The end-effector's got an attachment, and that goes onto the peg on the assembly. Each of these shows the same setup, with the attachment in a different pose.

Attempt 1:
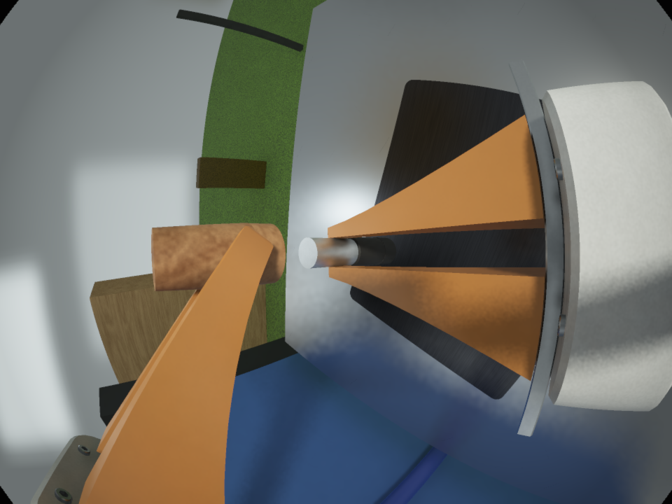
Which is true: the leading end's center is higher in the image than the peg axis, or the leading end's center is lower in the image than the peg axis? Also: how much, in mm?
Higher, 0.2 mm
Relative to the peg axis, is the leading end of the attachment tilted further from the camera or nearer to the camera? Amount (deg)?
0 degrees
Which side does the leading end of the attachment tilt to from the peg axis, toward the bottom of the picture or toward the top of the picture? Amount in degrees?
Up, 1 degree
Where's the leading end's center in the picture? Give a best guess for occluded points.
(270, 253)
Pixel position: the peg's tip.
(307, 253)

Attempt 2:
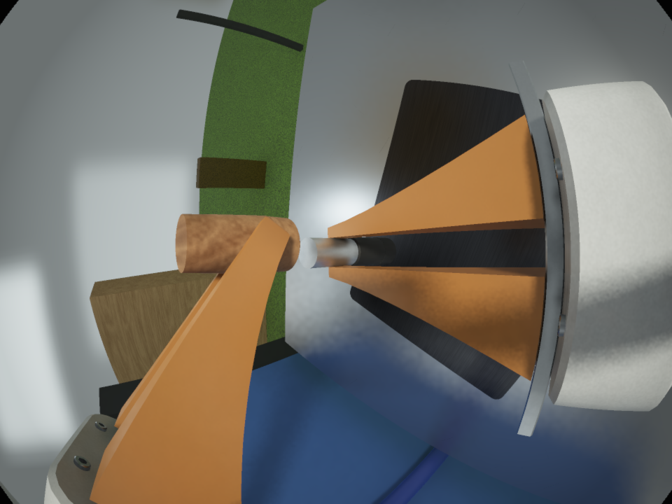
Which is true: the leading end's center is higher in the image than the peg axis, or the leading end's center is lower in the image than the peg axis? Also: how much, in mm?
Higher, 3.8 mm
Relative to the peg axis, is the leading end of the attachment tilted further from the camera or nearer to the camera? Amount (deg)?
Further, 3 degrees
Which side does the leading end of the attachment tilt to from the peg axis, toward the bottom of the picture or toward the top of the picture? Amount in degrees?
Down, 1 degree
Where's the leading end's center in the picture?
(284, 244)
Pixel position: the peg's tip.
(307, 253)

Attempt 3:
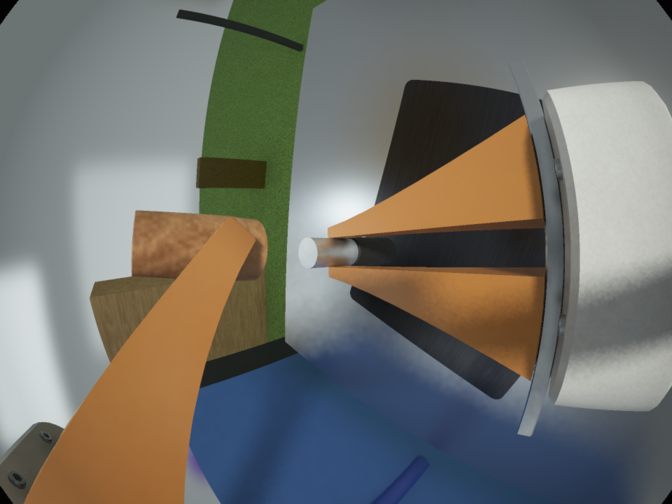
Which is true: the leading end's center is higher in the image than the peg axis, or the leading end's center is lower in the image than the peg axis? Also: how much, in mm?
Higher, 1.6 mm
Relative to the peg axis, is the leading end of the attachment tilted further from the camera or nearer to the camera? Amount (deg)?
Further, 3 degrees
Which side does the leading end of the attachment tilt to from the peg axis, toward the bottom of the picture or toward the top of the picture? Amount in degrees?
Down, 4 degrees
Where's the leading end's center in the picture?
(252, 250)
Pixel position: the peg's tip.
(307, 253)

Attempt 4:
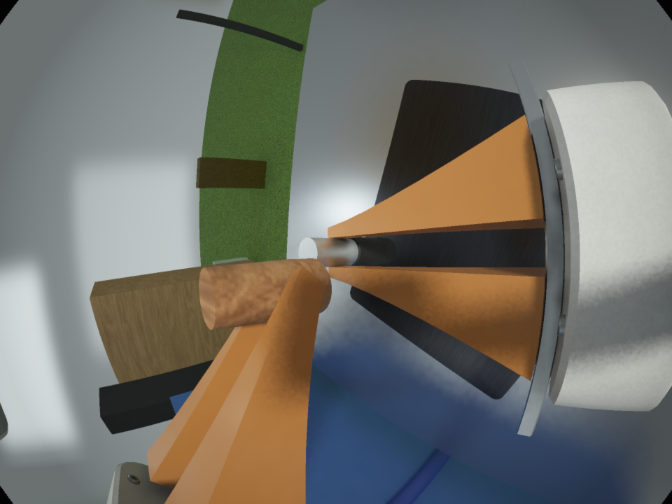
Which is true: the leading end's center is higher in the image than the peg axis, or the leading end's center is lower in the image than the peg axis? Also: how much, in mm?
Lower, 14.3 mm
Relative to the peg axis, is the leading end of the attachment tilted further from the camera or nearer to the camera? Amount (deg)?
0 degrees
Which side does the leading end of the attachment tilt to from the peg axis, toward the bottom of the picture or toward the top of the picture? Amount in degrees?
0 degrees
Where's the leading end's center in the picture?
(313, 286)
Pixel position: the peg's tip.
(307, 253)

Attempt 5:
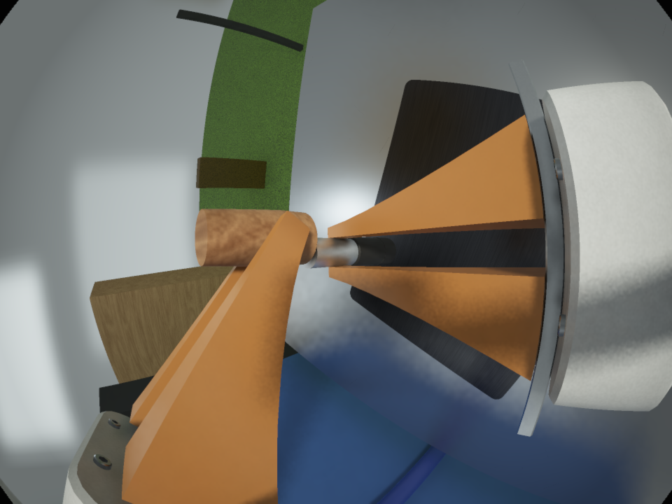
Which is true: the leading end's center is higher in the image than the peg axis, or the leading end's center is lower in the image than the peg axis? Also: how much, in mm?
Higher, 6.4 mm
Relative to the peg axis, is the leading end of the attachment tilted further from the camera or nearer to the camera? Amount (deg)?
0 degrees
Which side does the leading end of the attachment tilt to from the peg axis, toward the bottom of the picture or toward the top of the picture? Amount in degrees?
0 degrees
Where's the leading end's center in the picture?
(301, 238)
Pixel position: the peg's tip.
(307, 253)

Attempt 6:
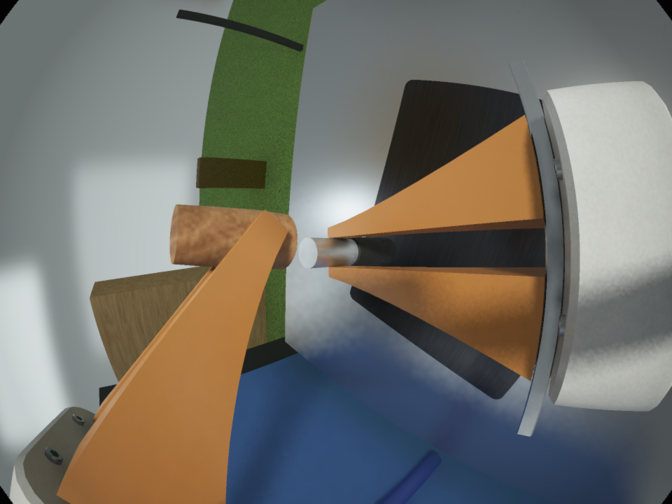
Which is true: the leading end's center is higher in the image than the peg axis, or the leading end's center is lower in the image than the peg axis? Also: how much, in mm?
Higher, 5.0 mm
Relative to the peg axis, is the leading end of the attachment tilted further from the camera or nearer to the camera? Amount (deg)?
0 degrees
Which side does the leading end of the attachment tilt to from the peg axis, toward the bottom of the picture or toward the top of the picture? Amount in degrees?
Down, 3 degrees
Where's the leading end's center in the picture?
(282, 241)
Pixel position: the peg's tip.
(307, 253)
